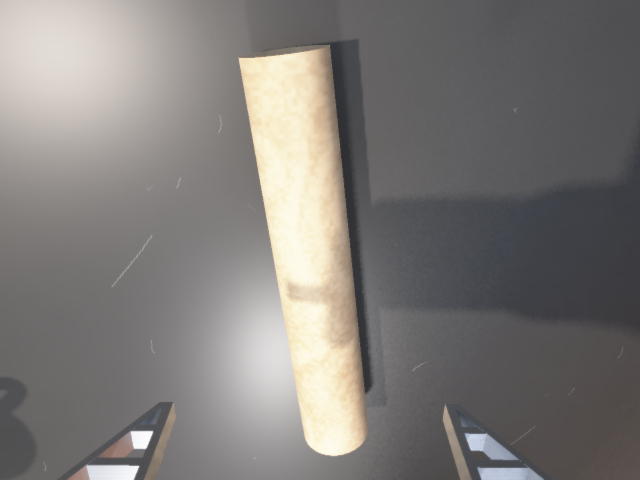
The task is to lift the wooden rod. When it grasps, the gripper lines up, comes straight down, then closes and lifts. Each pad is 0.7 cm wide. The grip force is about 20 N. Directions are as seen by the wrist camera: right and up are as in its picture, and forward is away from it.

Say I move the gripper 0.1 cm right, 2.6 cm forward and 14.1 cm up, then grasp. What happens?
The fingers miss it, and close on air.

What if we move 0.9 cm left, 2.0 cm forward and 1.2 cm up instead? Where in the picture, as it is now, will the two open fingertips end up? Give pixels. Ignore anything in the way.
[165, 358] and [405, 360]
